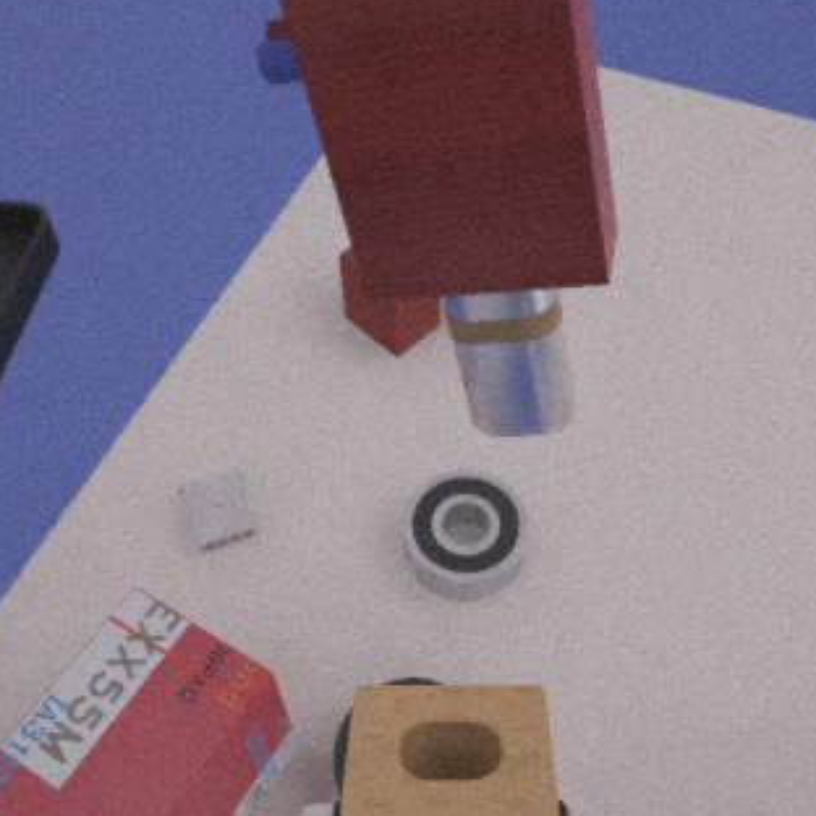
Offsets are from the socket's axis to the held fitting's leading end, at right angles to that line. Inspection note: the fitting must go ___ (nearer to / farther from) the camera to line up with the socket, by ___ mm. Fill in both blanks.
Nearer to, 0.7 mm
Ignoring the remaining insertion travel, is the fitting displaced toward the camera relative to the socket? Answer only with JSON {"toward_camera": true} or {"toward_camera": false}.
{"toward_camera": false}
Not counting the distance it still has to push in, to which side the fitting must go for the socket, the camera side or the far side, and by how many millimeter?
To the camera side, 0.7 mm.
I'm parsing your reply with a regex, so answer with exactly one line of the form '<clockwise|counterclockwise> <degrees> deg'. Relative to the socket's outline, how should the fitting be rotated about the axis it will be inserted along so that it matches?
counterclockwise 13 deg
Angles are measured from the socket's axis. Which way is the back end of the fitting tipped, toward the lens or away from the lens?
Toward the lens
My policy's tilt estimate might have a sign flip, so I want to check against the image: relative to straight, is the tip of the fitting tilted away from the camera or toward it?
The tip is tilted away from the camera.
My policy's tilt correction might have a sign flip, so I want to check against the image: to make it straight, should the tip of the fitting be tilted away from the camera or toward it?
The tip should be tilted toward the camera.
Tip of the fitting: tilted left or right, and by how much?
Right by 11°
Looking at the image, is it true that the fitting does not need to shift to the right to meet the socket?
Yes
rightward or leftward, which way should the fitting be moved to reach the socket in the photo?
leftward
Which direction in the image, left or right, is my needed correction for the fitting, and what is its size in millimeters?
Left, 4.8 mm
